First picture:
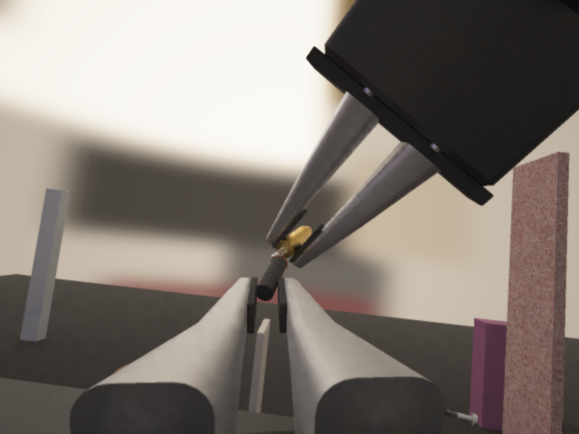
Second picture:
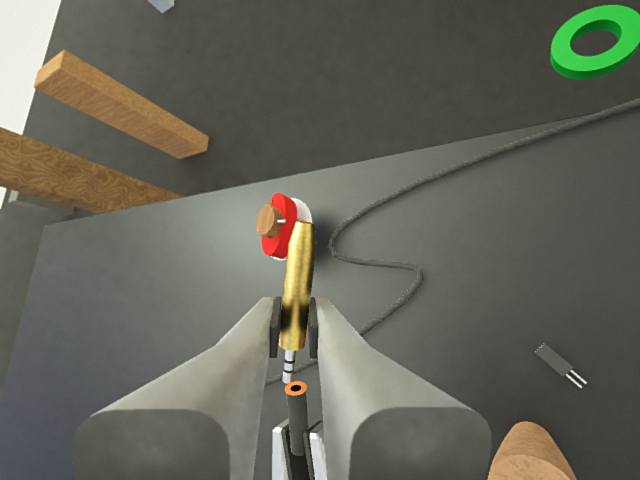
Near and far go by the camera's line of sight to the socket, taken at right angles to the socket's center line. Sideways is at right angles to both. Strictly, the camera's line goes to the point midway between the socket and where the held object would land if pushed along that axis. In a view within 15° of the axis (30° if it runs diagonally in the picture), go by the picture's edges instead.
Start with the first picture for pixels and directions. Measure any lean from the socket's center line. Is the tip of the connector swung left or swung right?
It's swung left.

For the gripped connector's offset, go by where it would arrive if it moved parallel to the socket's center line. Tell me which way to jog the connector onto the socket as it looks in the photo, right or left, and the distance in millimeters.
Right, 3 millimeters

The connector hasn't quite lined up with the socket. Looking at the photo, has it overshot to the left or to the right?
It has overshot to the left.

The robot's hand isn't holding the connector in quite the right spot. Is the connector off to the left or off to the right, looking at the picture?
It's off to the left.

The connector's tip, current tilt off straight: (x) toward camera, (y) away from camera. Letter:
x

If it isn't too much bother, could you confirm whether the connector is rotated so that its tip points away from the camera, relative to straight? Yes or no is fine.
No

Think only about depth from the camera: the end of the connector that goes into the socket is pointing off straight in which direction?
Toward the camera
